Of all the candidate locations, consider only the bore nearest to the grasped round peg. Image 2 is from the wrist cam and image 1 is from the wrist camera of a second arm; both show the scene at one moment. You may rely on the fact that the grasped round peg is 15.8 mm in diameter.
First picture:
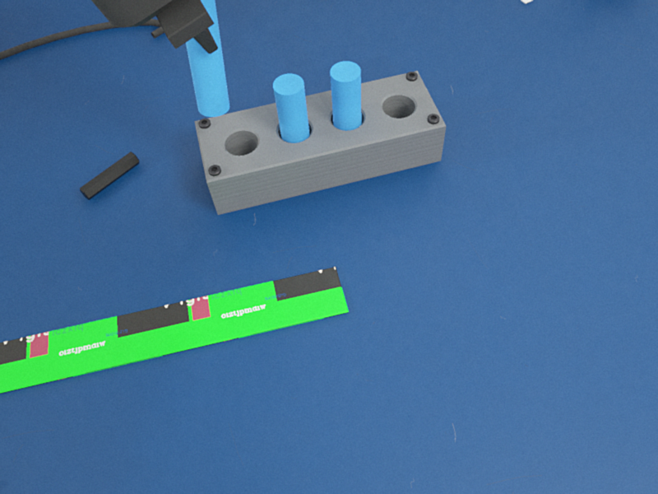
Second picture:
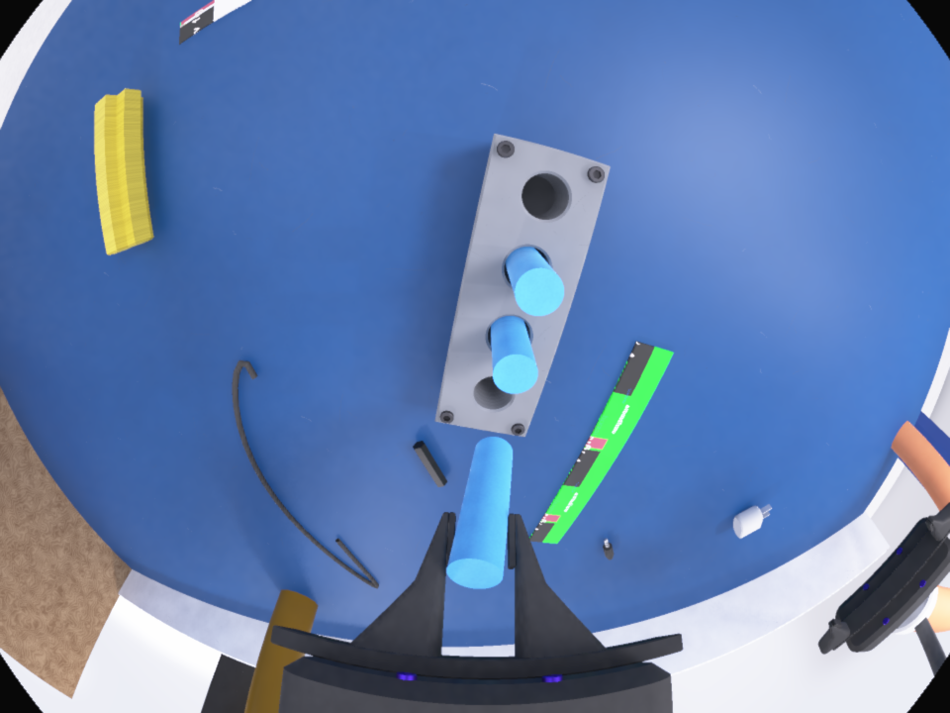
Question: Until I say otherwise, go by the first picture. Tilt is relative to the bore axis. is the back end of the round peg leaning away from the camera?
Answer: yes
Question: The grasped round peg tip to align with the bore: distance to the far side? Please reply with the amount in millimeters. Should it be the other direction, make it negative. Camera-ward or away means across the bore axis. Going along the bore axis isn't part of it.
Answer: +1.6
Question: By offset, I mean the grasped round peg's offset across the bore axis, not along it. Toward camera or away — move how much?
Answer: 1.6 mm away from the camera.
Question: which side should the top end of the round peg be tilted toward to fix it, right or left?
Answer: left
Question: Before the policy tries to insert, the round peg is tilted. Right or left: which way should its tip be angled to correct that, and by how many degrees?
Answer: Right, 5 degrees
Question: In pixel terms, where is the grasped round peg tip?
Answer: (213, 107)
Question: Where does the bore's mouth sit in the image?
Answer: (241, 141)
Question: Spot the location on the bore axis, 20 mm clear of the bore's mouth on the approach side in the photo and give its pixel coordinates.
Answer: (234, 115)
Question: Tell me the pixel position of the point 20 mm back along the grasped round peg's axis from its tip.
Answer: (208, 72)
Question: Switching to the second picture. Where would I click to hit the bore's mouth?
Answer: (493, 394)
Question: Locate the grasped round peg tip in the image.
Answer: (493, 452)
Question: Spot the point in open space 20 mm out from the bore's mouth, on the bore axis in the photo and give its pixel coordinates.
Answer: (494, 420)
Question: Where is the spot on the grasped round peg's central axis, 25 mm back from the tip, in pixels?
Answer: (487, 492)
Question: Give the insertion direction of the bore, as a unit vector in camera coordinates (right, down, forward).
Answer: [0.02, -0.45, 0.89]
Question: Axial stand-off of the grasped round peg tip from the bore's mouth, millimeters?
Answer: 29.8 mm
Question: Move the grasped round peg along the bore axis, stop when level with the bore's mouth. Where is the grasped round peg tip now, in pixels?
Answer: (492, 410)
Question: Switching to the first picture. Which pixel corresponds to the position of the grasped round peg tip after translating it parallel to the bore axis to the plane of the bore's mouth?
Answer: (225, 147)
